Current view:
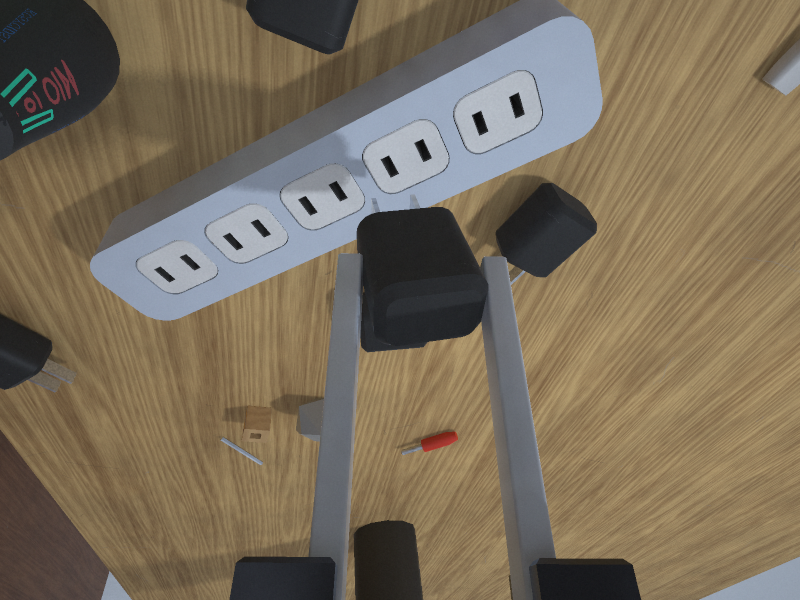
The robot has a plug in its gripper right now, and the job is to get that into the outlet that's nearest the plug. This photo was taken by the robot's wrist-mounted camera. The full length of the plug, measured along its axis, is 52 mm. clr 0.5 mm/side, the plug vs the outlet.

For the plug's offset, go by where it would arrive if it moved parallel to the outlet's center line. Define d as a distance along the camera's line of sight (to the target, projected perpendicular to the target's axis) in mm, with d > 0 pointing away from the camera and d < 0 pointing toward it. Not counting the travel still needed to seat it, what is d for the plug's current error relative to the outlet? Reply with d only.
4.4

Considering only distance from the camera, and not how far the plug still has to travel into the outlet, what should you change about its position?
Move it closer to the camera

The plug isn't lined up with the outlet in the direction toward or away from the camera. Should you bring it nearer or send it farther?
Nearer

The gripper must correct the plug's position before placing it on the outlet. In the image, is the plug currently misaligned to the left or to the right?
To the left

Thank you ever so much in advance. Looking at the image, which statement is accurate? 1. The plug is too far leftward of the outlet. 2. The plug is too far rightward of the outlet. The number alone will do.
1

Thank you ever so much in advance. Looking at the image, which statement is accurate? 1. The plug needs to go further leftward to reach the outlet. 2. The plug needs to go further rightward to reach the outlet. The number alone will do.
2

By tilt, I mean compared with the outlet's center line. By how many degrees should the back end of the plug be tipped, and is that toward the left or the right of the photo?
6°, toward the left.

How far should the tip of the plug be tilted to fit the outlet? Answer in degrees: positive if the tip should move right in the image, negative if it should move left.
+6°

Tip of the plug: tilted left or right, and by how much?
Left by 6°

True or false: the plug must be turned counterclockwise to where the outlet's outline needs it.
True
